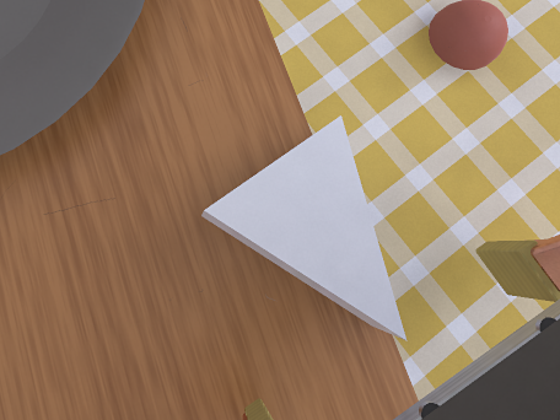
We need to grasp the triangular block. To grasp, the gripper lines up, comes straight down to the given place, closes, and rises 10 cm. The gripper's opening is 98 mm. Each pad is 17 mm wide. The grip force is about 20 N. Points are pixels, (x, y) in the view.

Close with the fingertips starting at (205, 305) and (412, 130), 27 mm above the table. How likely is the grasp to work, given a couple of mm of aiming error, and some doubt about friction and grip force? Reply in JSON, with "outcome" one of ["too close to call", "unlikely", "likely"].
{"outcome": "too close to call"}
